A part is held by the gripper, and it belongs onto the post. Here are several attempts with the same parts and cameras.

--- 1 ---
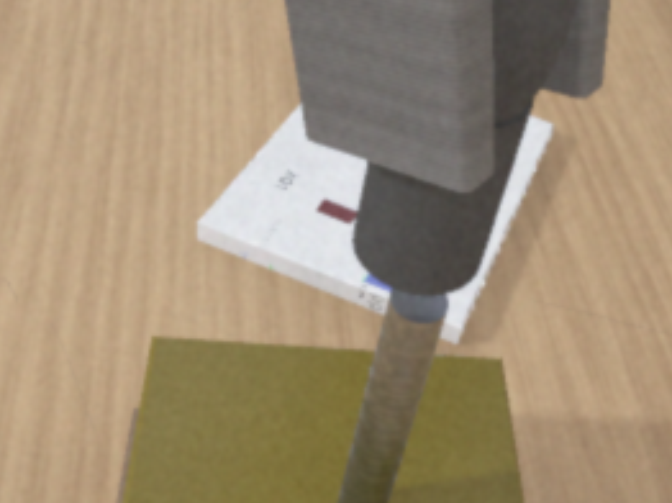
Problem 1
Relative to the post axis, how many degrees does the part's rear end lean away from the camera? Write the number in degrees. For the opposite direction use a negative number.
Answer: 0
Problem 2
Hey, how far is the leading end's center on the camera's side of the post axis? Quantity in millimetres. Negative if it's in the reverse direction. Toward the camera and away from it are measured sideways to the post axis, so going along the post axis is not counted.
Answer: -1
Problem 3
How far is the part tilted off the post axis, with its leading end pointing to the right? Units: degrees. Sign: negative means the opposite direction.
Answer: 0
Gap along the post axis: 7 mm

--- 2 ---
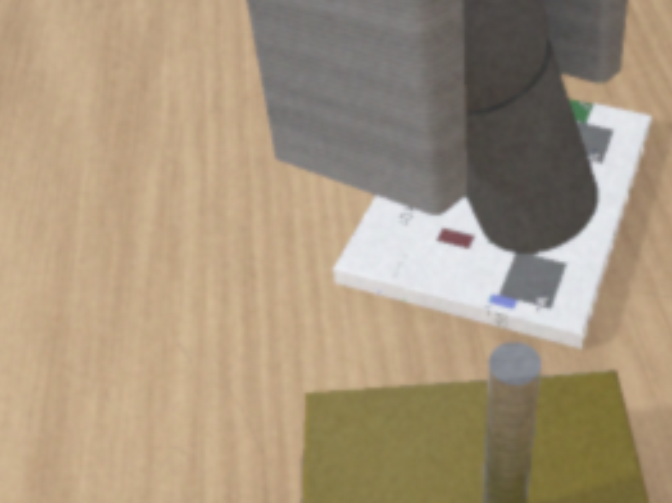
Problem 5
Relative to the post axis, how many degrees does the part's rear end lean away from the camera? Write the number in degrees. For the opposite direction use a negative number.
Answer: -7
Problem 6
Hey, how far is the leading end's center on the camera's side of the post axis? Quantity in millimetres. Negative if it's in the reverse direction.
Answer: -4
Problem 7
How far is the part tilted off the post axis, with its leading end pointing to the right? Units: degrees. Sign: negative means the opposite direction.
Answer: 18
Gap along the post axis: 25 mm

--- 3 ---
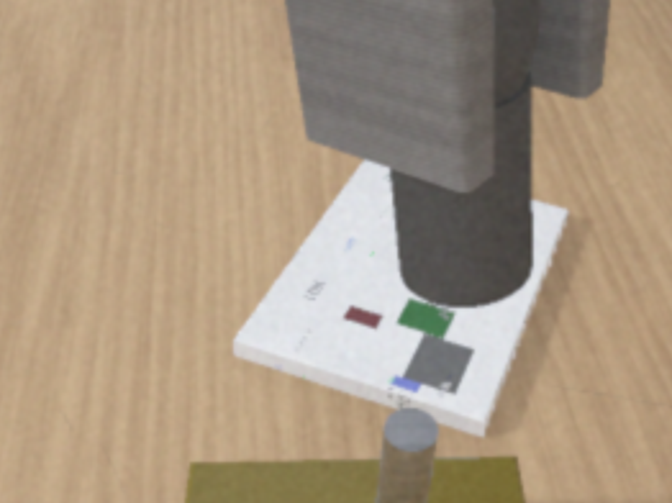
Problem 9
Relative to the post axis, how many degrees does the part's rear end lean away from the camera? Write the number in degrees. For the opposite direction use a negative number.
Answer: 4
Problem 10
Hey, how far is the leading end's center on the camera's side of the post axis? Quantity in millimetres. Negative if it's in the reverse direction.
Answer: 1
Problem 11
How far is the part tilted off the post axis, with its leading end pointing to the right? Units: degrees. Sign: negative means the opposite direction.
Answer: 9
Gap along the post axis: 29 mm

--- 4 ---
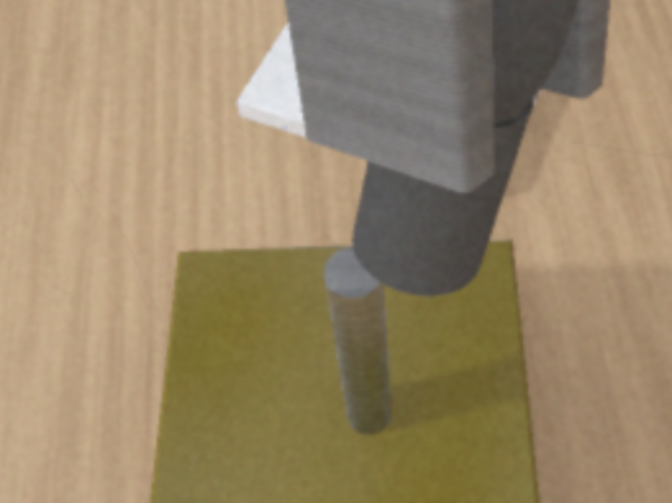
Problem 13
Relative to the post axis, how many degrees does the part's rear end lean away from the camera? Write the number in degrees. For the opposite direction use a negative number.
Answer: 15
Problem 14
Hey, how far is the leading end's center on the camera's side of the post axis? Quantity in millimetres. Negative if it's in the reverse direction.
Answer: 3
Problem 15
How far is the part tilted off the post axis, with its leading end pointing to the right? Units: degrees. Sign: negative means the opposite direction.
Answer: -12
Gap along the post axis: 9 mm

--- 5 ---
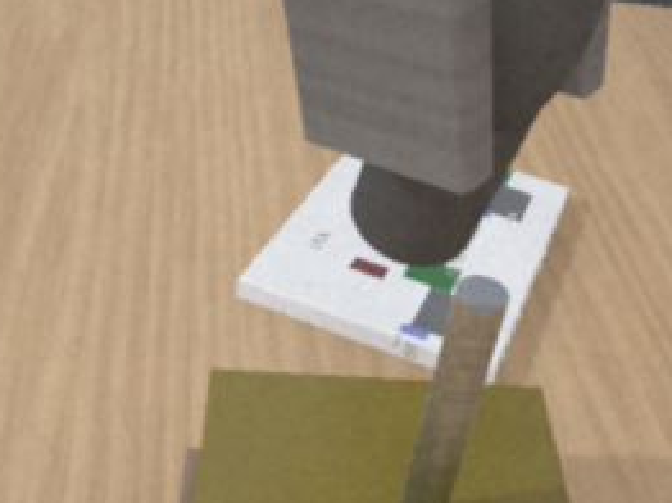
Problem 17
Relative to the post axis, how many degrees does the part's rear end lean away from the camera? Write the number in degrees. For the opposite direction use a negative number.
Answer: -16
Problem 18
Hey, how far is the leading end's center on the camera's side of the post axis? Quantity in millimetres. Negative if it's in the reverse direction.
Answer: 4
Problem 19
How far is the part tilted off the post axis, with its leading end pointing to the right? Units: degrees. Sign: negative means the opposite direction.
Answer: -8
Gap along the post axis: 12 mm

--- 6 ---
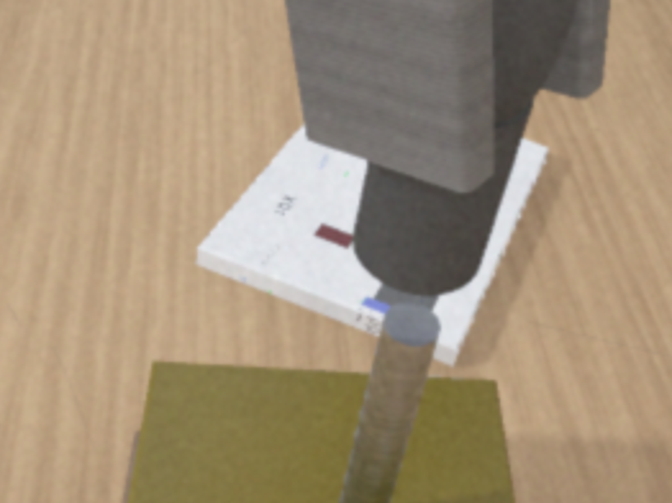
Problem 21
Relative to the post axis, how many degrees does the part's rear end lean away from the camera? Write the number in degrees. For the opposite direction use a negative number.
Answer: -1
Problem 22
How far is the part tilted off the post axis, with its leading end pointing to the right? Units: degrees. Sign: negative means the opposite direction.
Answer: -1
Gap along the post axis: 12 mm
